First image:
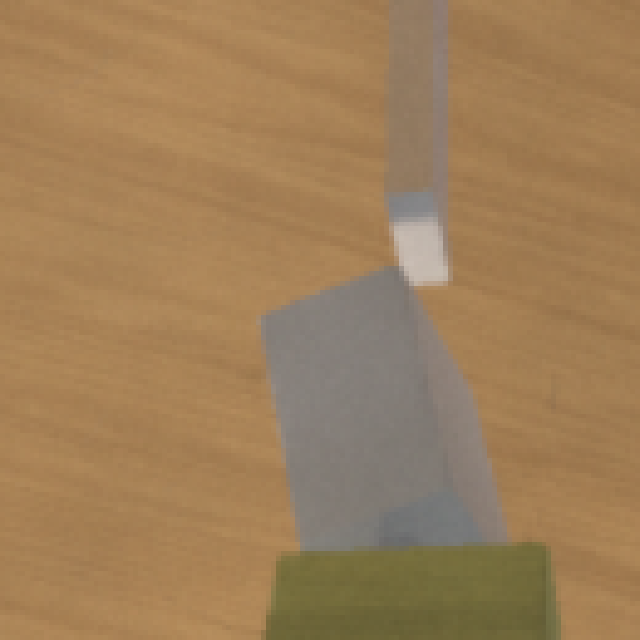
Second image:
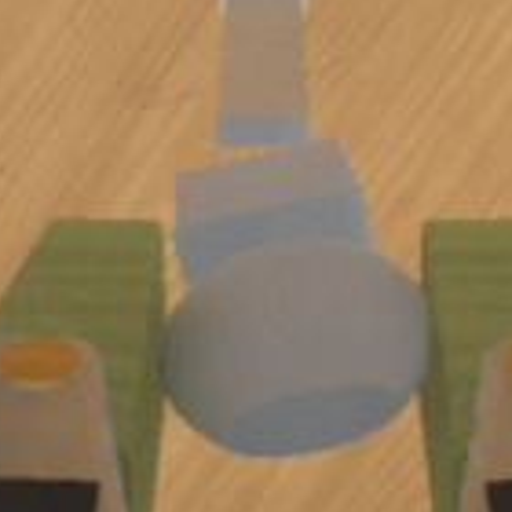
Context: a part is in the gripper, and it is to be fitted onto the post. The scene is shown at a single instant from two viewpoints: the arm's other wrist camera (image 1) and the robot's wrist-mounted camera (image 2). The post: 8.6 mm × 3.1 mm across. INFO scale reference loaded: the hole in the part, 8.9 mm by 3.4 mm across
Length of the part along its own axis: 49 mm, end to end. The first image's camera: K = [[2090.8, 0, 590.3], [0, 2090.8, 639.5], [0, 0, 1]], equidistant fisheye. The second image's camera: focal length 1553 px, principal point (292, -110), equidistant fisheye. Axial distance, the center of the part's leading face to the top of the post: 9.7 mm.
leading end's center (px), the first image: (368, 355)
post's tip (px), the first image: (417, 239)
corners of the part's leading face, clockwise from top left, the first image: (254, 313), (397, 258), (474, 394), (342, 444)
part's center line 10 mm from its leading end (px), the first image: (395, 478)
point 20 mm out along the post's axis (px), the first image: (417, 472)
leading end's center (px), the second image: (267, 205)
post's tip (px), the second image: (262, 130)
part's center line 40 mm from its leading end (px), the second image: (300, 368)
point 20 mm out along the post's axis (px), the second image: (262, 223)
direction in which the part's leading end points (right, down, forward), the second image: [-0.07, -0.06, 1.00]
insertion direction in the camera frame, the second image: [-0.02, -0.23, 0.97]
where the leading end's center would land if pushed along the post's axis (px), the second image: (267, 162)
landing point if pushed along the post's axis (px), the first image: (371, 248)
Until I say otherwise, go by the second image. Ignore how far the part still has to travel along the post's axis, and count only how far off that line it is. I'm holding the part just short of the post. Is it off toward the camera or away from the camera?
It's off away from the camera.
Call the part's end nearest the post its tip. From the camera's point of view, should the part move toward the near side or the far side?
Toward the near side.
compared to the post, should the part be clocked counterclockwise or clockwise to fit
clockwise
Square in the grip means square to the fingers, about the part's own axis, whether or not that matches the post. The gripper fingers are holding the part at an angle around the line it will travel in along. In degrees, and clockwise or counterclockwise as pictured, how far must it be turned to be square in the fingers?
12 degrees, clockwise
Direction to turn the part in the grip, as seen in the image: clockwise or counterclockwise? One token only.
clockwise
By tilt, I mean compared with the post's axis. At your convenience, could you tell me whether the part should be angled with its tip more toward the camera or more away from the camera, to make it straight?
Toward
